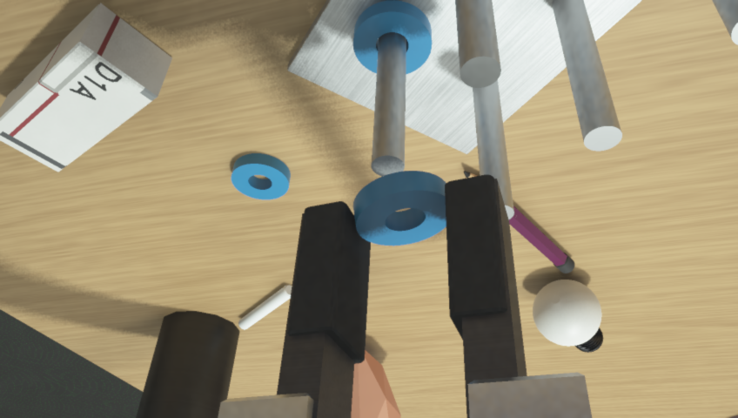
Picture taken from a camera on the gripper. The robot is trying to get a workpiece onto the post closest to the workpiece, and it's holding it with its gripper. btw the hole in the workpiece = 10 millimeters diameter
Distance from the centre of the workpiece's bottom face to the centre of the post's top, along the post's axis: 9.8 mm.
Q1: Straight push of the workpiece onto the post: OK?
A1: Not yet. Tilt the workpiece's back end 10.8° left and 2.4° to the near side, pivoting on its leading end. Move the workpiece 3.6 mm left and 1.1 mm to the near side. Then push it straight on.

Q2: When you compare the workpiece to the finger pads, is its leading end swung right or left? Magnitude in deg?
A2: 9.5° left

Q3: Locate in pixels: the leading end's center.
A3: (401, 200)

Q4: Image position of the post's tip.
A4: (387, 166)

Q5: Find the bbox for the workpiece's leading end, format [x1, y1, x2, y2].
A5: [353, 169, 448, 226]

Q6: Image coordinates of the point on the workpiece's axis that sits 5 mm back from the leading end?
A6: (404, 216)

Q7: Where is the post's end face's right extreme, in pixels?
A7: (404, 166)

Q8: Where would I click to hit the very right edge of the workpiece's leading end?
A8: (448, 193)

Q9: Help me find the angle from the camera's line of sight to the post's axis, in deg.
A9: 49.7

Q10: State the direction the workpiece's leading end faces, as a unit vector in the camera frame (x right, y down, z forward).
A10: [-0.14, -0.82, 0.55]

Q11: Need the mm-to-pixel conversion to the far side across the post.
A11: 2.5

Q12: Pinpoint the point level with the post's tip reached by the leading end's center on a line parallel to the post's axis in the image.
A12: (401, 169)
